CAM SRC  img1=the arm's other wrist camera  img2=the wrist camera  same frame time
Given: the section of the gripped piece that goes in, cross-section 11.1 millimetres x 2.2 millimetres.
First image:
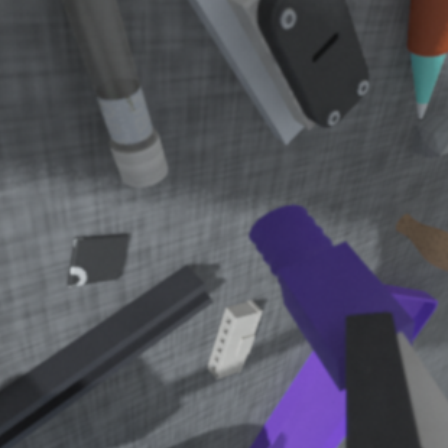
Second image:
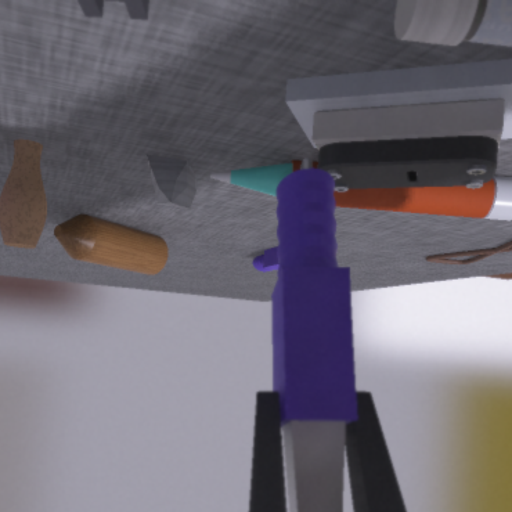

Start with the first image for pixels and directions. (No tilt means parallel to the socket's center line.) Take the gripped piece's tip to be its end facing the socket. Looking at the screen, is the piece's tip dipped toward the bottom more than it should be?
No

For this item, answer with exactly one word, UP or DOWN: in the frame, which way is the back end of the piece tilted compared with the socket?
DOWN

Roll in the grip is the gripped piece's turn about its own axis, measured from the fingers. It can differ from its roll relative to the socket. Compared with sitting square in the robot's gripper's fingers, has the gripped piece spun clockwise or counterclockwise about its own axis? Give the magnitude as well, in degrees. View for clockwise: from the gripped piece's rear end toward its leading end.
clockwise, 3 degrees

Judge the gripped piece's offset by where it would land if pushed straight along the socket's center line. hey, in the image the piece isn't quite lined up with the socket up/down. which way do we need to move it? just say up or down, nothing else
up

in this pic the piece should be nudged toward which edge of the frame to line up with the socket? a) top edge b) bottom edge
a

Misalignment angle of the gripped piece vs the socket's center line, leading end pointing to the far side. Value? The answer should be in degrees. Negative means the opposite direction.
11

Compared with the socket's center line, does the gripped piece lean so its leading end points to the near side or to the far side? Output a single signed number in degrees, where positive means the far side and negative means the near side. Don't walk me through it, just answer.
11

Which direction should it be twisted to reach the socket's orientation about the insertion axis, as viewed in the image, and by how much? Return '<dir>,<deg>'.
counterclockwise,22

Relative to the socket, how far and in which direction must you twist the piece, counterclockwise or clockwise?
Twist it 22° counterclockwise.

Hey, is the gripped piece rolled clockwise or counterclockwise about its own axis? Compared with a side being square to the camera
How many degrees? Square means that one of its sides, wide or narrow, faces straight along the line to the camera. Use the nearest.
clockwise, 20 degrees

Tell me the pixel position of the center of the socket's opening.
(326, 48)

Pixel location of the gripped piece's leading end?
(271, 215)

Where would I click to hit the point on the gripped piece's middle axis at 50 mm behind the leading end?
(350, 322)

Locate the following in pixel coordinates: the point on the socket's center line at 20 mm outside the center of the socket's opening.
(373, 72)

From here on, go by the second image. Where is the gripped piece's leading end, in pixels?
(304, 169)

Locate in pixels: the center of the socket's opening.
(412, 177)

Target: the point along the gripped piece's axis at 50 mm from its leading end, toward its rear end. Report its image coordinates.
(310, 367)

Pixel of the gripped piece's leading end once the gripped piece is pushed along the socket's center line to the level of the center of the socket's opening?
(307, 124)

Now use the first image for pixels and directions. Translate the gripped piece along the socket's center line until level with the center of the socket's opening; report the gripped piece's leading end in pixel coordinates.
(251, 198)

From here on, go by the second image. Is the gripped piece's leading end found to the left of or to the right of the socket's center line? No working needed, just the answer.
left

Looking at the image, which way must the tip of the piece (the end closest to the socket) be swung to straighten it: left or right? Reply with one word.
right
